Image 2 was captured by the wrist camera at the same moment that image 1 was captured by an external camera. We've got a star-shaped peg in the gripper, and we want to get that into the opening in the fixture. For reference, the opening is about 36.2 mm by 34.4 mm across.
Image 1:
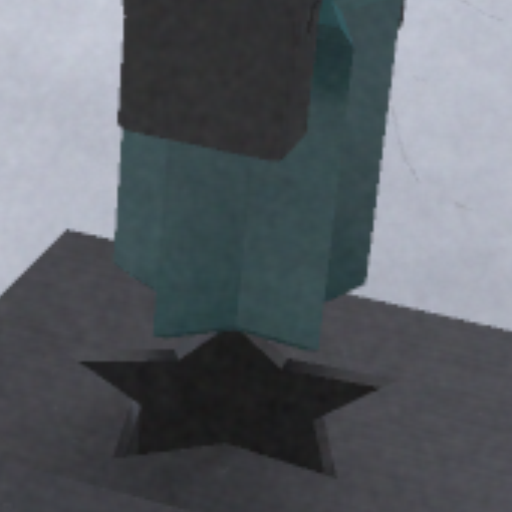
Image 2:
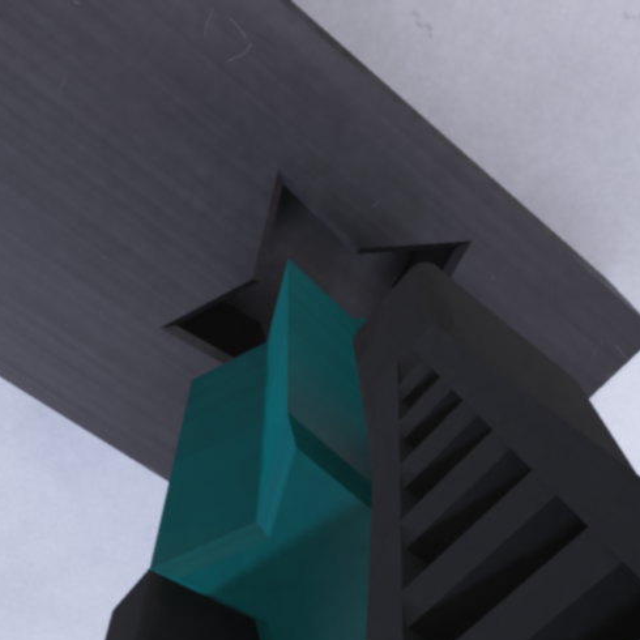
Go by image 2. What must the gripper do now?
It's lined up and straight, so slide it straight in.
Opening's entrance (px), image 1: (228, 392)
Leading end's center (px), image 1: (237, 301)
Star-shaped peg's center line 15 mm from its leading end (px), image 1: (248, 181)
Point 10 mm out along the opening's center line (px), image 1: (235, 316)
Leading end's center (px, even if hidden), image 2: (325, 379)
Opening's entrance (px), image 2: (325, 332)
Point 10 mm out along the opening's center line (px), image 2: (328, 365)
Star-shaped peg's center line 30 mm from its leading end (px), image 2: (336, 528)
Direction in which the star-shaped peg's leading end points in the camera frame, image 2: [0.00, -0.52, 0.85]
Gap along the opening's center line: 11.4 mm
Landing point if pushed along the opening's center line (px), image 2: (321, 341)
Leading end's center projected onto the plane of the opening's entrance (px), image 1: (229, 386)

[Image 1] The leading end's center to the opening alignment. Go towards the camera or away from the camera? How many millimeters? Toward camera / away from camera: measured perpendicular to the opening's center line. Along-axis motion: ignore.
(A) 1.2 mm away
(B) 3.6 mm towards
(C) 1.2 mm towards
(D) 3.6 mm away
C
